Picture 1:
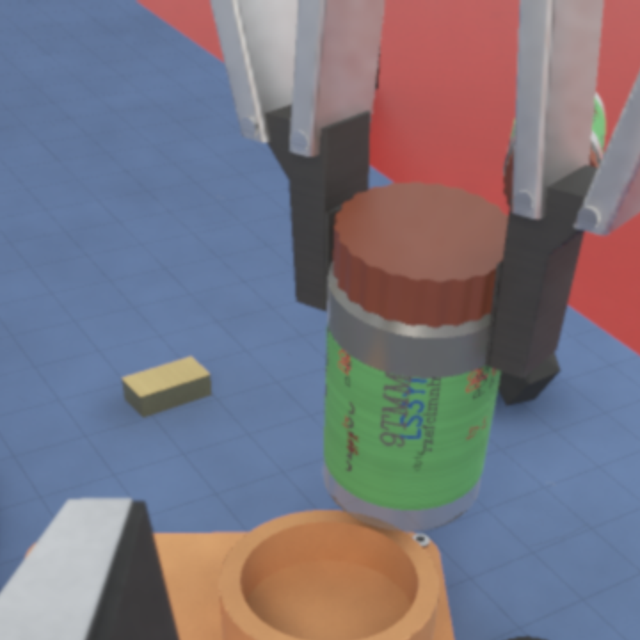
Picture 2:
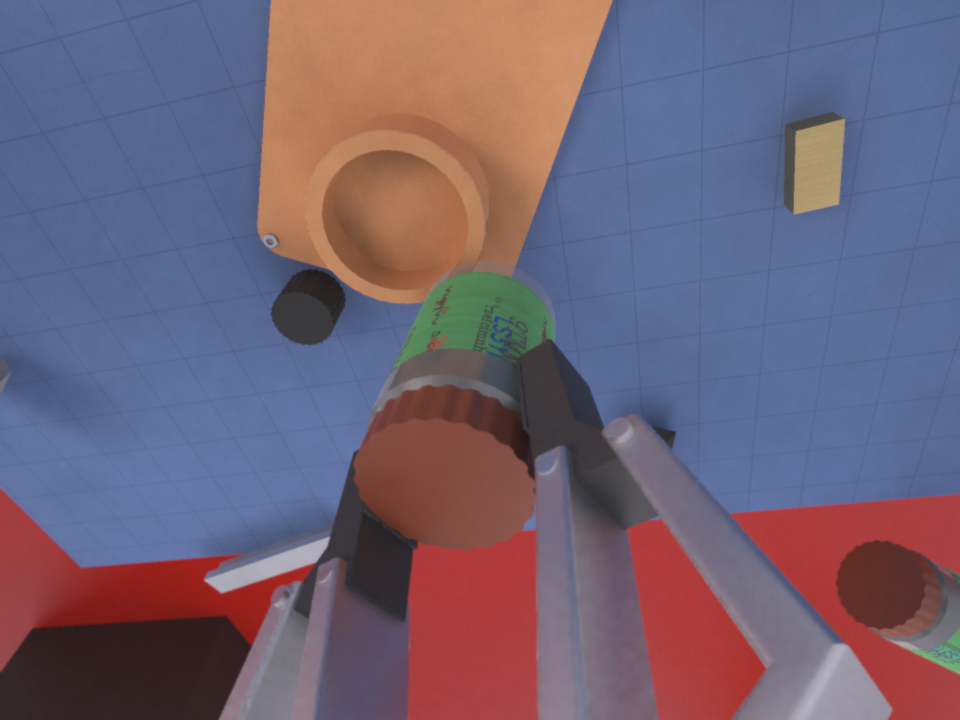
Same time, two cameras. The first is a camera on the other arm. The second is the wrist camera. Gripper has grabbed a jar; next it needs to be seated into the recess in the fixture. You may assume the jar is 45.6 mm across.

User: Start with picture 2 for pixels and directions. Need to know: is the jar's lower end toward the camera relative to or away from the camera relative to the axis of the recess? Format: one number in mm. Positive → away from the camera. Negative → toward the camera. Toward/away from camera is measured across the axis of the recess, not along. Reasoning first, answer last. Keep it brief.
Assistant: Picture 2: leading end at [489, 319], recess at [395, 225]
Picture 1: leading end at [401, 480], recess at [329, 578]
Let g be the gap along the axis, d the offset away from picture 2's camera, and s the offset to the right in picture 2
s ≈ 37.6 mm
In picture 2 it looks 14.2 mm out along the axis: 0.43 g + 0.88 d - 0.21 s = 14.2
In picture 1 it looks 29.3 mm out along the axis: 0.73 g + 0.06 d + 0.68 s = 29.3
Solving: g = 3.2 mm, d = 23.6 mm
Answer: 23.6

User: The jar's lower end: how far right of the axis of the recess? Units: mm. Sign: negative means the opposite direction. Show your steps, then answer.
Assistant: Leading end at [489, 319], recess at [395, 225]
Gap along the axis ≈ 3.1 mm
Pushed straight in, it lands at [489, 314]
Its miss has a component of 112.7 px right
Scale that way ≈ 2.99 px/mm
Offset = 112.7 / 2.99 = 37.7 mm
Answer: 37.7

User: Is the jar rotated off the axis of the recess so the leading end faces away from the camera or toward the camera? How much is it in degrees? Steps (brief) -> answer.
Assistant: If it were straight, the jar would be seen about 32° from end-on
It's seen about 31° from end-on
Its back end leans 32 - 31 = 1° toward the camera, so its leading end points away from the camera
Answer: 1° away
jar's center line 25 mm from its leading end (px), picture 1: [408, 412]
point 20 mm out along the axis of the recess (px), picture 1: [331, 520]
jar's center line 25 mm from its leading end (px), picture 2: [478, 359]
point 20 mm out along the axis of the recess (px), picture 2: [382, 252]
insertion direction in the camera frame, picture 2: [0.06, -0.58, 0.81]
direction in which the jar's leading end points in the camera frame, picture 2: [0.15, -0.56, 0.82]
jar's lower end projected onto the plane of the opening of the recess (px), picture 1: [400, 488]

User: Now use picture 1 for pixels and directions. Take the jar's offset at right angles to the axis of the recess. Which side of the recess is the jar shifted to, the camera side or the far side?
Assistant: The far side, 40.5 mm.
